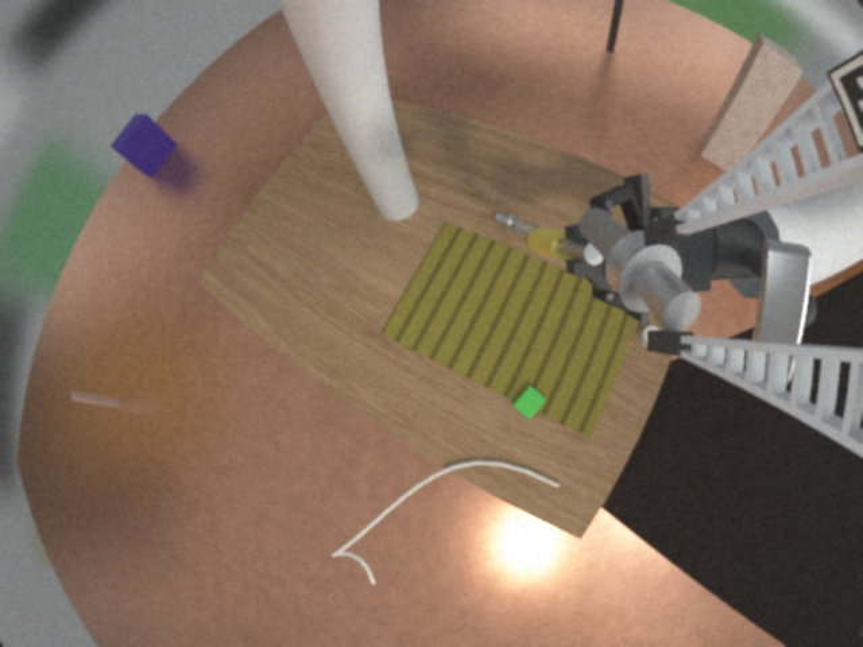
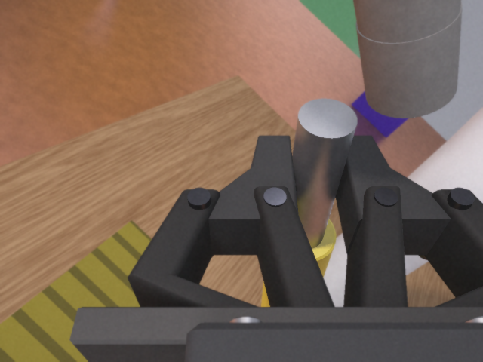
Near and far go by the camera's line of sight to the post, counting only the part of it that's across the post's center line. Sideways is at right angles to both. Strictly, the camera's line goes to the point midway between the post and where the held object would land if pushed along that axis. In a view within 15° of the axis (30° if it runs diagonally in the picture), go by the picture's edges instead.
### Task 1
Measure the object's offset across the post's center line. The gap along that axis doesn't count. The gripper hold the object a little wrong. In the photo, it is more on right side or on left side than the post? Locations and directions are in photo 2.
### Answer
Right side
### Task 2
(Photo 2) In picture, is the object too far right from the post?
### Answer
Yes
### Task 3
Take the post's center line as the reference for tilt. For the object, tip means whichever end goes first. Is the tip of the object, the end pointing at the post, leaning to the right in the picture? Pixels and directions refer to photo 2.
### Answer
Yes
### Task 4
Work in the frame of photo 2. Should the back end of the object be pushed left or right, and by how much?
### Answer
Right, 18°
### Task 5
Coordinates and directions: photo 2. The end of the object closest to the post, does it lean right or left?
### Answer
It leans right.
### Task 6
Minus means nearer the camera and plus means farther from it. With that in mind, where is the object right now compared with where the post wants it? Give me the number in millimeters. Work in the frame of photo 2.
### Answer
+8 mm
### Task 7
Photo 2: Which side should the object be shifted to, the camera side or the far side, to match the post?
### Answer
The camera side, 8 mm.
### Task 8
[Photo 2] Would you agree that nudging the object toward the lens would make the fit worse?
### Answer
No
